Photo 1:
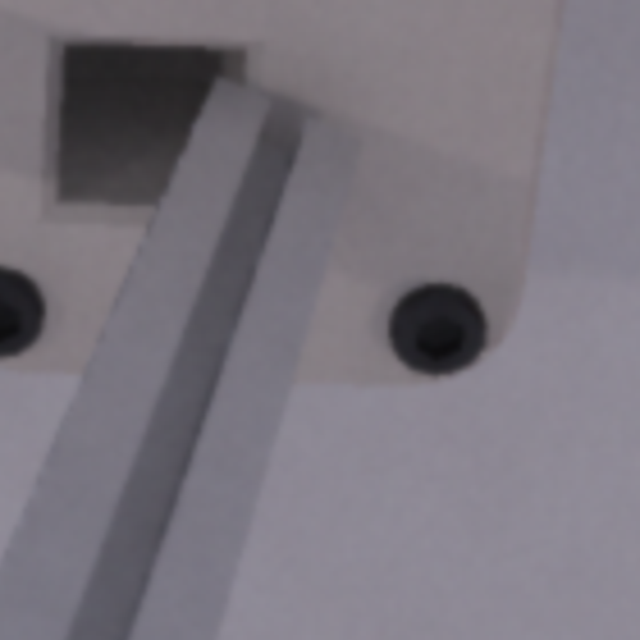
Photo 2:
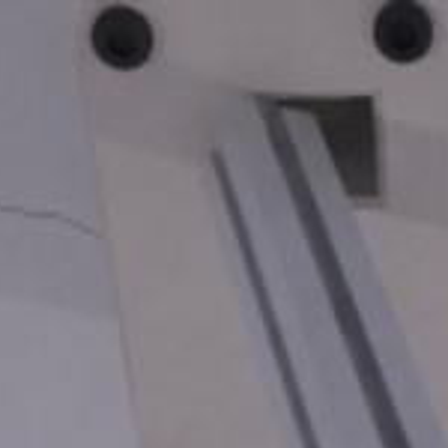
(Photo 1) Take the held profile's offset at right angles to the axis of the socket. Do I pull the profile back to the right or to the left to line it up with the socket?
left
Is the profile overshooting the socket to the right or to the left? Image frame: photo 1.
right
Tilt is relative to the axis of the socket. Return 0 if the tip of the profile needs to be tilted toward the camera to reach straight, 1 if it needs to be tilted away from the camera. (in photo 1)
0
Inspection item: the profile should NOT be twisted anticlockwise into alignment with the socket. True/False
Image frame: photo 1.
False
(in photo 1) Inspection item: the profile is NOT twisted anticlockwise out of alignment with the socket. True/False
True
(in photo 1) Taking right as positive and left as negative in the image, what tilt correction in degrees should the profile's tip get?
-11.0°
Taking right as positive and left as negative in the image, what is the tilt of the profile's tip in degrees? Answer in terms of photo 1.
11.0°
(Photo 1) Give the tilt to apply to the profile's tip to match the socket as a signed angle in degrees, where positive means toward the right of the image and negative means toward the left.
-11.0°
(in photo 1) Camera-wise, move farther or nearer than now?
Nearer
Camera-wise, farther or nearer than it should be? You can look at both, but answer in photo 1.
Farther
